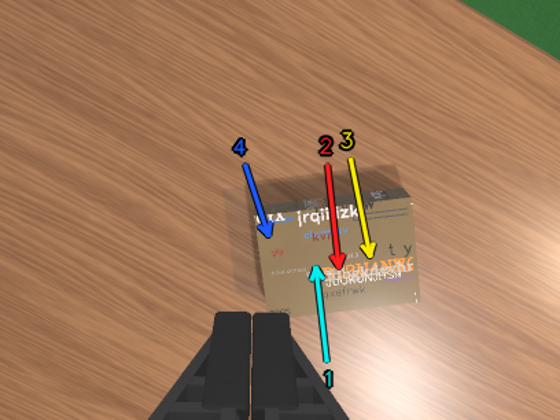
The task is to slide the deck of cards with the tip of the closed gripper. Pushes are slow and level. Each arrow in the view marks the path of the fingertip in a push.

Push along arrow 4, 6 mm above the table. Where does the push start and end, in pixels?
From (245, 165) to (268, 235)

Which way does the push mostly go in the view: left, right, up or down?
down

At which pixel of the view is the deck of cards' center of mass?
(336, 253)

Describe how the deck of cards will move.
It slides, and turns counterclockwise by about 20° (seen from above).
